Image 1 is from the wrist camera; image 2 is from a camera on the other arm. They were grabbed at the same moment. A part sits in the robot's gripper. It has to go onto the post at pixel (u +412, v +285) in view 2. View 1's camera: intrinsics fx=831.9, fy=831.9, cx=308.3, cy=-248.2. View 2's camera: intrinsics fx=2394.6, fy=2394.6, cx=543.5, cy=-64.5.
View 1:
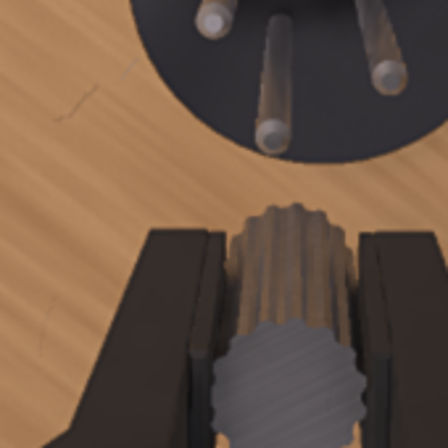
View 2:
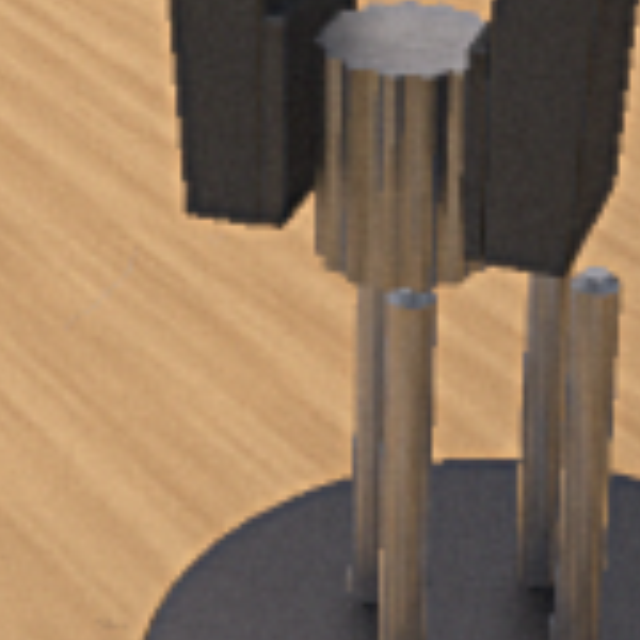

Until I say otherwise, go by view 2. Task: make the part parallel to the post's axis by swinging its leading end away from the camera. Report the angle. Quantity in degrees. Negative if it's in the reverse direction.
-1.3
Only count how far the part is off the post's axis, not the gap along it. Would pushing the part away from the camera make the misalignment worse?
No
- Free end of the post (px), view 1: [272, 141]
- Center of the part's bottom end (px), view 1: [289, 265]
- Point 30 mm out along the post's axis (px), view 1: [264, 264]
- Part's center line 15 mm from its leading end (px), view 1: [288, 346]
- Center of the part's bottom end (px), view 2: [405, 247]
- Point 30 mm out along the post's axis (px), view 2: [420, 19]
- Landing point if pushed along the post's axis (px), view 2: [402, 344]
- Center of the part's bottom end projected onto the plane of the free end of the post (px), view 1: [290, 220]
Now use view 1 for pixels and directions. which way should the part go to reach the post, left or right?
left
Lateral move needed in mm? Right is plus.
-3.2 mm
